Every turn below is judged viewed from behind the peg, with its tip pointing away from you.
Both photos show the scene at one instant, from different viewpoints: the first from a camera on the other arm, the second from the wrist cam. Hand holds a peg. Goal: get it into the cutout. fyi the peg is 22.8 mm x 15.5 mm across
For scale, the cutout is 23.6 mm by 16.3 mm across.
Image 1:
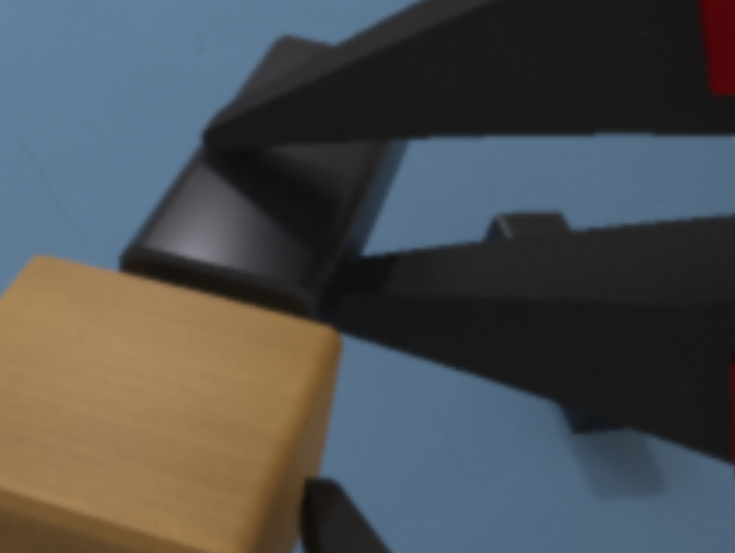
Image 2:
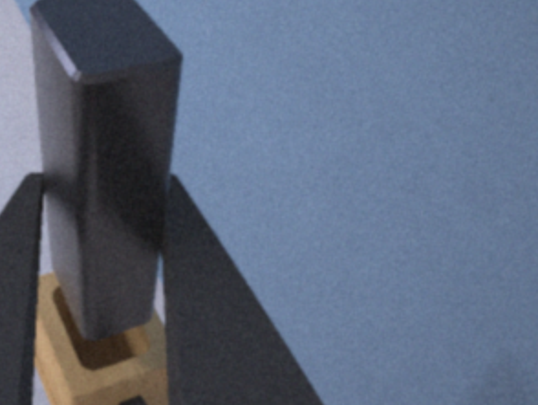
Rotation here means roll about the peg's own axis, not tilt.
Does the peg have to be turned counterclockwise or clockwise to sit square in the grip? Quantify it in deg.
22 degrees clockwise
